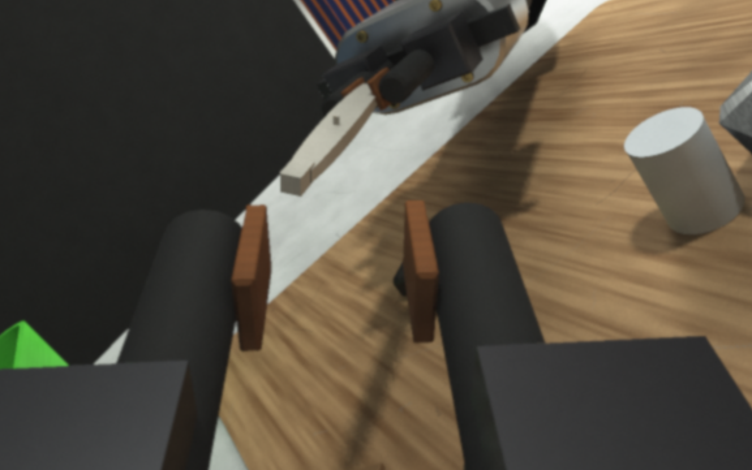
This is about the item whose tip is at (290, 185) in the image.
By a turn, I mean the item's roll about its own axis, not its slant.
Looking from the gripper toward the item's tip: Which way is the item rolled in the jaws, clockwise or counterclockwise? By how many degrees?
32° counterclockwise

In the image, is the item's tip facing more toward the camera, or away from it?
Toward

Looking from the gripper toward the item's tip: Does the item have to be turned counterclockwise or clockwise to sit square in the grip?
Clockwise

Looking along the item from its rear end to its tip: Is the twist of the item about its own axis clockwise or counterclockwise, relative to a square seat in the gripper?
Counterclockwise

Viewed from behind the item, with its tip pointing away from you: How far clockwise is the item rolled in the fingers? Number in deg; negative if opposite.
-32
